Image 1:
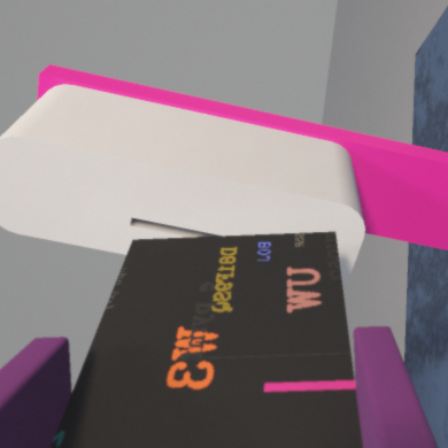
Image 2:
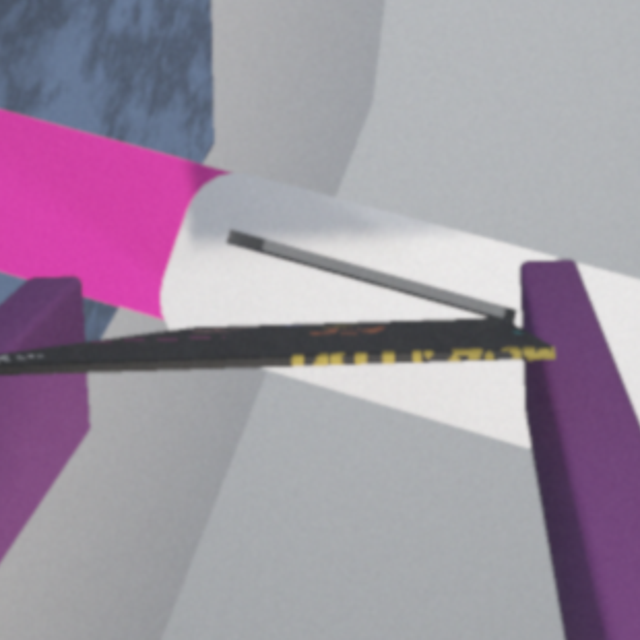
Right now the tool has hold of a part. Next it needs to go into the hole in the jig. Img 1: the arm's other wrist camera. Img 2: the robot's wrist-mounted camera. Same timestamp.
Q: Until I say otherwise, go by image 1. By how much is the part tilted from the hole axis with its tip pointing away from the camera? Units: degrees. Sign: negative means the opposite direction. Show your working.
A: If it were straight, the part would be seen about 37° from end-on
It's seen about 37° from end-on
Its back end leans 37 - 37 = 0°
=> 0

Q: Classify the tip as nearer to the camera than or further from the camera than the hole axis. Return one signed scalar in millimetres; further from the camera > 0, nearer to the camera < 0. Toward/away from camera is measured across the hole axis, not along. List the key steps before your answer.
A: Tip at (234, 236), hole at (228, 240)
Gap along the axis ≈ 8.6 mm
Pushed straight in, it lands at (236, 217)
Its miss has a component of 24.3 px nearer to the camera
Scale that way ≈ 2.91 px/mm
Offset = 24.3 / 2.91 = 8.4 mm
=> -8.4

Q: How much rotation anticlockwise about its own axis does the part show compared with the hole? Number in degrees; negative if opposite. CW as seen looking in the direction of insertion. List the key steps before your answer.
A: Across its tip, its midline runs from (138, 240) to (330, 232)
Matched to the hole, that would run from (137, 217) to (327, 254)
So it's rolled about 16° anticlockwise
=> 16

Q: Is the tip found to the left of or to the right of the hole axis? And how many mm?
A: 1.4 mm right
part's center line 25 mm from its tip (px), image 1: (224, 304)
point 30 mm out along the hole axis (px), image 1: (215, 318)
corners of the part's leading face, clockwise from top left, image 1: (138, 238), (330, 231), (330, 233), (138, 241)
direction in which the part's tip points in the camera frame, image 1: [0.00, -0.43, 0.90]
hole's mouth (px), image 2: (368, 275)
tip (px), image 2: (346, 324)
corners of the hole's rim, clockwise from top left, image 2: (230, 228), (517, 309), (514, 325), (225, 243)
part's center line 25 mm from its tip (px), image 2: (327, 330)
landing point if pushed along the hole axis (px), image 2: (352, 322)

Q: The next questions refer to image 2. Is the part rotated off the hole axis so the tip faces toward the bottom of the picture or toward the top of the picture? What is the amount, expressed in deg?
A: 1° down
